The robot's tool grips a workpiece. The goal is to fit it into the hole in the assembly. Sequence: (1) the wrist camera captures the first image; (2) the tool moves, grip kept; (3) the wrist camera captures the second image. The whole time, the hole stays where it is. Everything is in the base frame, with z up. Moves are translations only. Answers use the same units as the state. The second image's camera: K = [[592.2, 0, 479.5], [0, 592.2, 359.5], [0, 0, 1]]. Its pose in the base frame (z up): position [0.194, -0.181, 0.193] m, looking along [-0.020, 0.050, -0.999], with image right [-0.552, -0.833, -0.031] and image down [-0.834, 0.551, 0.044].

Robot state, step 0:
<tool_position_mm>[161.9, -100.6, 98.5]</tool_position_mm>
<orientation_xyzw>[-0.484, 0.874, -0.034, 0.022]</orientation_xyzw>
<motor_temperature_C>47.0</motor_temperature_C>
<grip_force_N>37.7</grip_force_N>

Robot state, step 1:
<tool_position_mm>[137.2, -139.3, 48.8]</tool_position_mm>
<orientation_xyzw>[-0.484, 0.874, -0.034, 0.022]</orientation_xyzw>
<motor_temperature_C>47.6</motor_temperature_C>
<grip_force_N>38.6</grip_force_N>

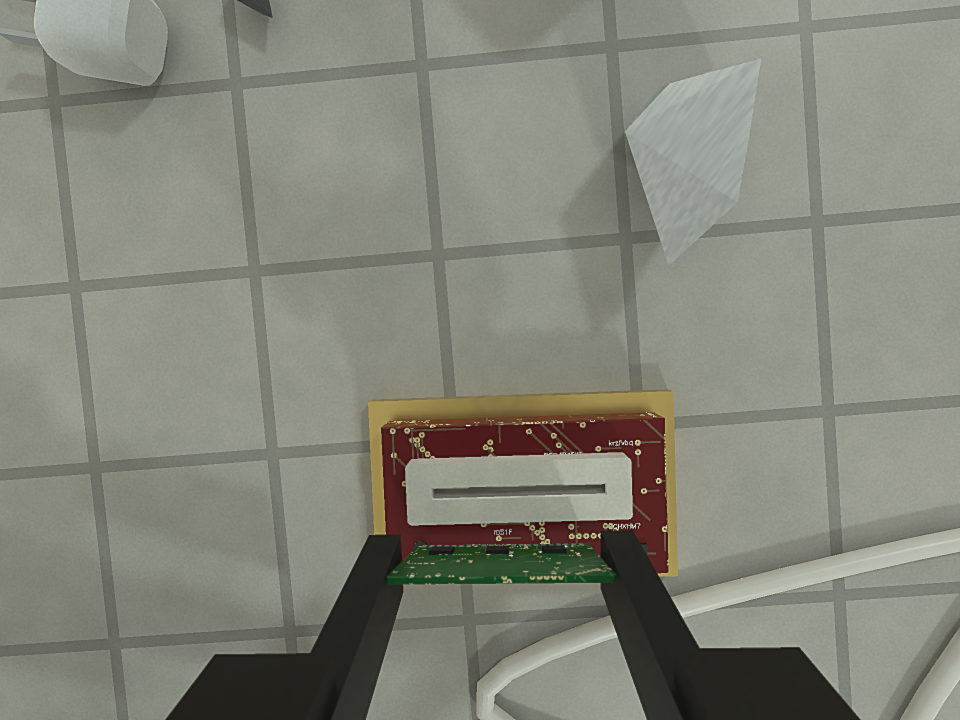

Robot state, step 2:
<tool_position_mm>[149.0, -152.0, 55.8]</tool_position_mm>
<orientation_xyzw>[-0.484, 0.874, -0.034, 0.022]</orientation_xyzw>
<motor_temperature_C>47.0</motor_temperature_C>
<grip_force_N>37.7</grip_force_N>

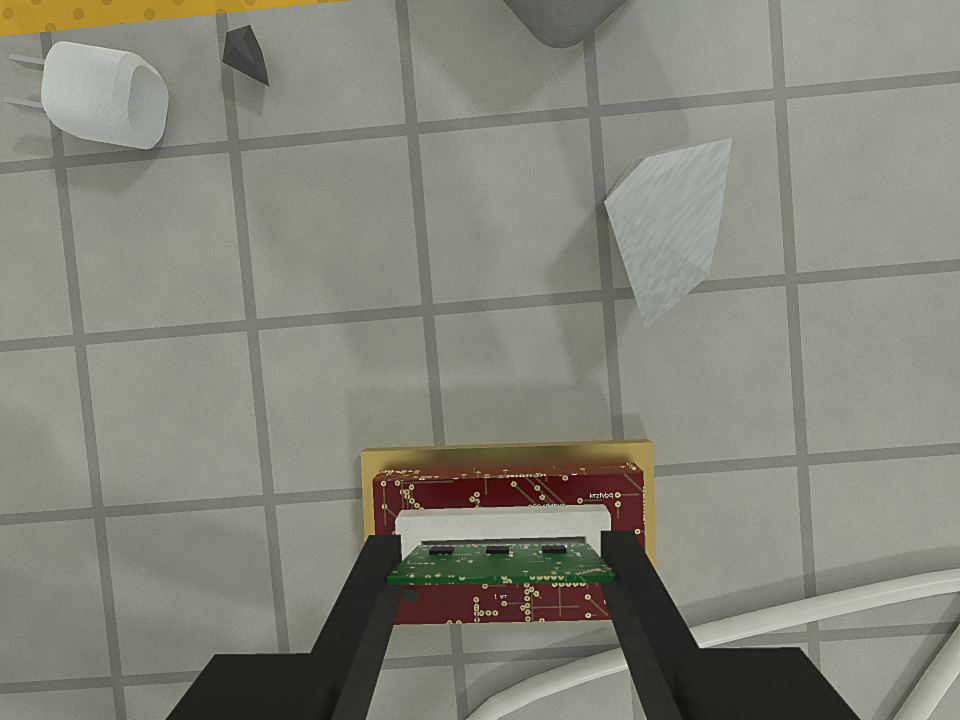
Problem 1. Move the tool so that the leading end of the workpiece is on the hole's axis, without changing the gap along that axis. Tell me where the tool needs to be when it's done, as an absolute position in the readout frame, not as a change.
[147.2, -151.1, 55.8]
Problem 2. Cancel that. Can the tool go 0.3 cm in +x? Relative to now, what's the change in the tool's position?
[3.0, 0.0, 0.0]
